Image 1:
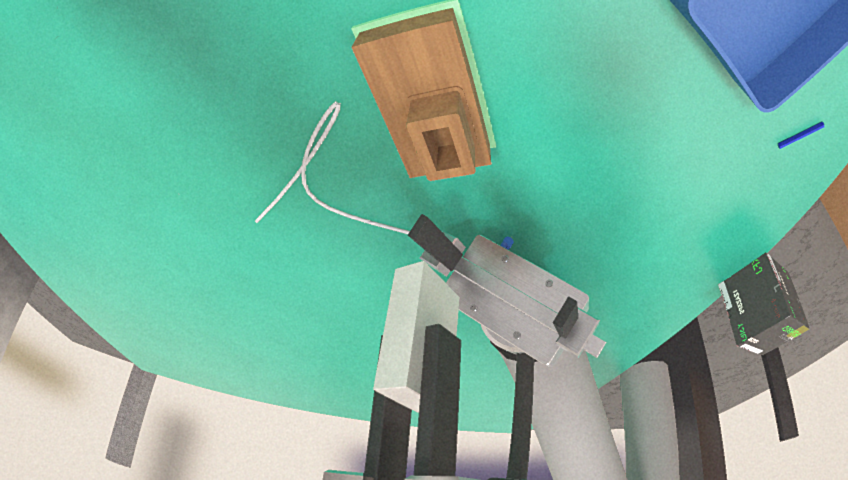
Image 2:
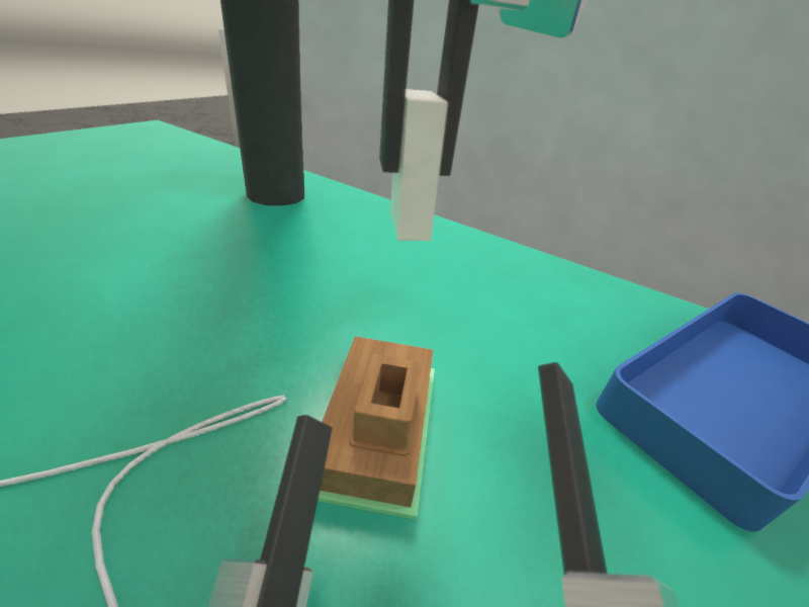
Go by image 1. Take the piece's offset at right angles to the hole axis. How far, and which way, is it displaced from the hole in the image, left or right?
1.5 mm left

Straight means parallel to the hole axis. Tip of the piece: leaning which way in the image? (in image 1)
Right

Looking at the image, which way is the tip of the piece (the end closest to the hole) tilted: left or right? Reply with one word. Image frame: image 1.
right

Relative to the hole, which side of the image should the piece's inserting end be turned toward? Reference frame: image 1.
Left

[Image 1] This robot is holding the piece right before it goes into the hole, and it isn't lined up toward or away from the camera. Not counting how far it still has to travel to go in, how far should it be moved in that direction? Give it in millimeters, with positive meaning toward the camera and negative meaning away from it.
-4.4 mm

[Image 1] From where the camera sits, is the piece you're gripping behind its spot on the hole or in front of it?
In front

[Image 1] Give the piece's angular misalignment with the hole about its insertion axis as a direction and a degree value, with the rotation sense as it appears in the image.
anticlockwise 16 deg

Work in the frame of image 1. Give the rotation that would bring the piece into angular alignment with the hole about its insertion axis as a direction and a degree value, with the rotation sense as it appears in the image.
clockwise 16 deg

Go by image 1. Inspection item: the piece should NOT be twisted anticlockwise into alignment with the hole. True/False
True
